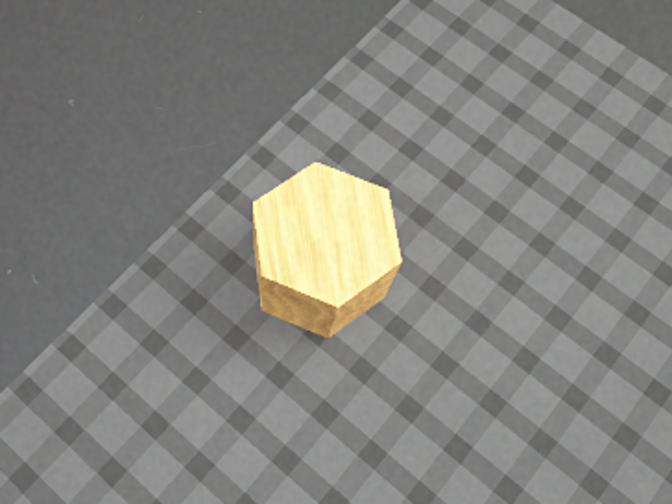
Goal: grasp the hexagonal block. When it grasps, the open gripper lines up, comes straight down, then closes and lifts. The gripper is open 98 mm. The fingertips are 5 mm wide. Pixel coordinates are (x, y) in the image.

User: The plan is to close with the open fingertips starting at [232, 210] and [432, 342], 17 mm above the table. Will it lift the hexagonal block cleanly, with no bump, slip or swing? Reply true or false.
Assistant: true
